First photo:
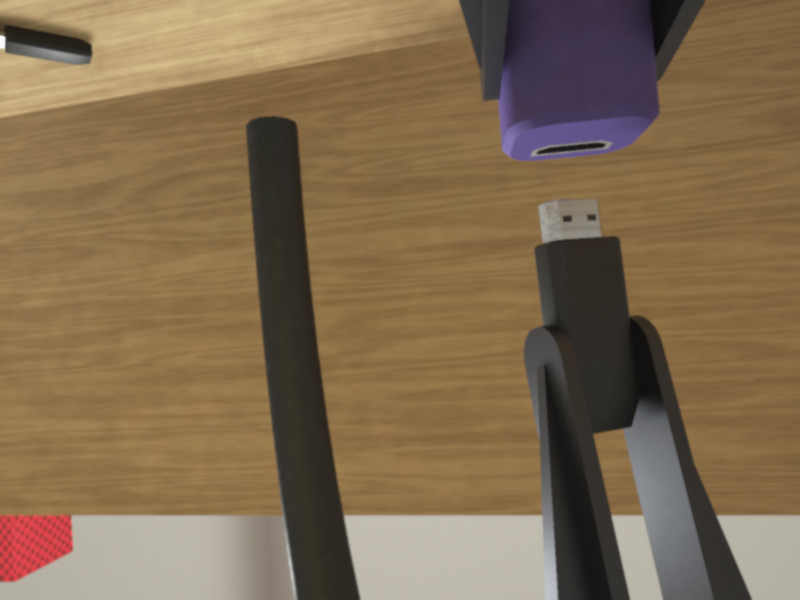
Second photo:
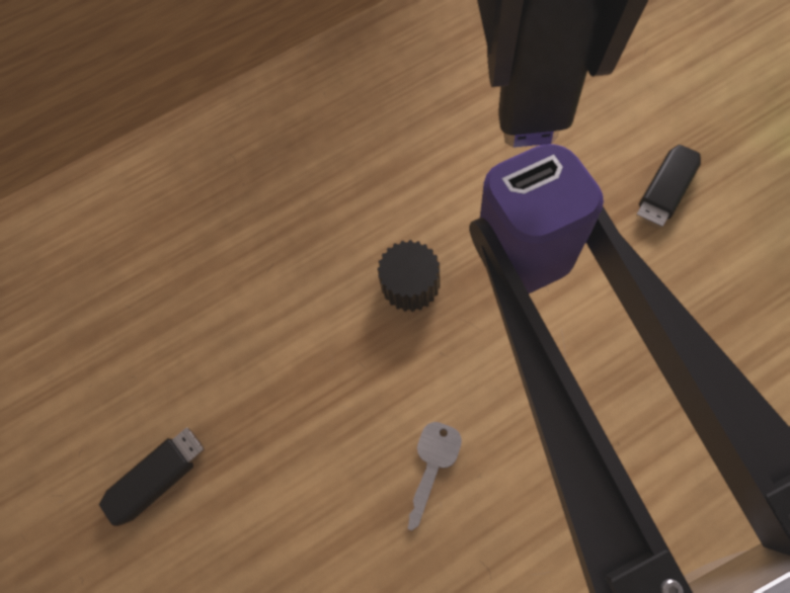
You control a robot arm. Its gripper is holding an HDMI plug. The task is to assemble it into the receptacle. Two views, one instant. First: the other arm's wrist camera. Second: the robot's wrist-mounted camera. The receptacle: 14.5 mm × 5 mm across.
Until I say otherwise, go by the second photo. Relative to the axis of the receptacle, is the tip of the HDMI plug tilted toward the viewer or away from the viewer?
away
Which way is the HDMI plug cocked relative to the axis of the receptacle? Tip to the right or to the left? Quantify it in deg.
1 deg right
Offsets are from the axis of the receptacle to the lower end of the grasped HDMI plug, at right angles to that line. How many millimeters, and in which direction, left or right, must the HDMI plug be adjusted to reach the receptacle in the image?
3 mm, right
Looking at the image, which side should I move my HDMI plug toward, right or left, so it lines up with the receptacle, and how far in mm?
Right, 3 mm
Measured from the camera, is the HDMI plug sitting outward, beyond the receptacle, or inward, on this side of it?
Outward
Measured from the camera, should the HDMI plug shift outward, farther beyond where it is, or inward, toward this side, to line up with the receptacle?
Inward
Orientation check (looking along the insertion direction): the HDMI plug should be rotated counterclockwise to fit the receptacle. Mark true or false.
True
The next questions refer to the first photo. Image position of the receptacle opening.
(571, 147)
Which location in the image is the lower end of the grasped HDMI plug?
(571, 201)
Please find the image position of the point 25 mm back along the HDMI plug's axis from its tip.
(585, 313)
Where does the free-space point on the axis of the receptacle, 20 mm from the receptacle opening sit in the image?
(579, 240)
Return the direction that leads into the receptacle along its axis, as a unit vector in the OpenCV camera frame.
[-0.07, -1.00, 0.04]
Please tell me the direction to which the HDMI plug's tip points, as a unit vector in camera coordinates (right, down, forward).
[-0.11, -0.99, 0.05]
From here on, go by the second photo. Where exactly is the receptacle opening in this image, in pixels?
(534, 176)
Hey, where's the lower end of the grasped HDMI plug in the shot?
(530, 139)
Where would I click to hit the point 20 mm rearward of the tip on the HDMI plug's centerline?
(540, 87)
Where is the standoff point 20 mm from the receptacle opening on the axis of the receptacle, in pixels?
(546, 130)
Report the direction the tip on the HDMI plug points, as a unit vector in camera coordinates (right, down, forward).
[0.11, 0.35, 0.93]
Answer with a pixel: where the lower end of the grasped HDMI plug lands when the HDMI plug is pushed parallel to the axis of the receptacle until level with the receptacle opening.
(525, 162)
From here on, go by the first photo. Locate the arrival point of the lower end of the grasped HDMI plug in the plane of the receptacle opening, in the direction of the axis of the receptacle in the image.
(567, 154)
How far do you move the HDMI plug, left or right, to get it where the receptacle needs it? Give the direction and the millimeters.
1 mm right
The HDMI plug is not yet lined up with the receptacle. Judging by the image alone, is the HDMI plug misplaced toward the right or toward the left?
Toward the left
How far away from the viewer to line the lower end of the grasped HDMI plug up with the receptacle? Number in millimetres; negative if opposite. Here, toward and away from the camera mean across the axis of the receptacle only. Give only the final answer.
-5
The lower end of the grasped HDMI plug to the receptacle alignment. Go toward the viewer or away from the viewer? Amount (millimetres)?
5 mm toward
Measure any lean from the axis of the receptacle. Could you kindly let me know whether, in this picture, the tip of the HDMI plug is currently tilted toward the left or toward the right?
The tip is tilted toward the left.
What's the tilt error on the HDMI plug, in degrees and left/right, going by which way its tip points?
2° left
